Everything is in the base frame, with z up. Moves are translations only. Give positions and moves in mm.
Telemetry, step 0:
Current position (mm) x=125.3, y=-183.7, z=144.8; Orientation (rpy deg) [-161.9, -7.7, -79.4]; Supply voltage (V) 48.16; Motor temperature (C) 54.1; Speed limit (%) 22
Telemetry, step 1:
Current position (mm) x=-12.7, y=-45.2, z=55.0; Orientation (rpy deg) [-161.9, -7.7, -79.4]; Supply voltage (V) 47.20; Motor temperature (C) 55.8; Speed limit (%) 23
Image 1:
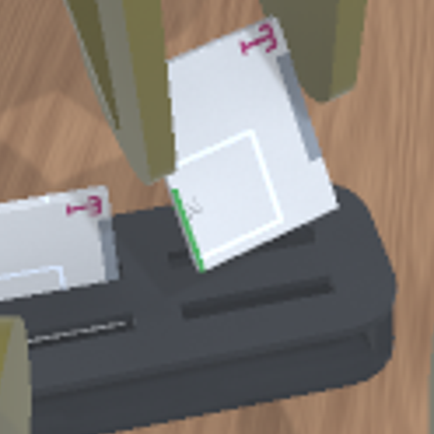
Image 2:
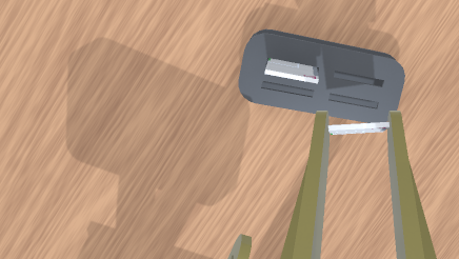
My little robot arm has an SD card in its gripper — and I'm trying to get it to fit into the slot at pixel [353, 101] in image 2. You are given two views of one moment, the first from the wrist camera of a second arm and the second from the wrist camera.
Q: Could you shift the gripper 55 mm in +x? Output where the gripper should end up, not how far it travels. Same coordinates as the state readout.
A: x=42.3, y=-45.2, z=55.0
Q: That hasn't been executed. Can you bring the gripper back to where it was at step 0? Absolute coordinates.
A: x=125.3, y=-183.7, z=144.8
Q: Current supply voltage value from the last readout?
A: 47.20 V
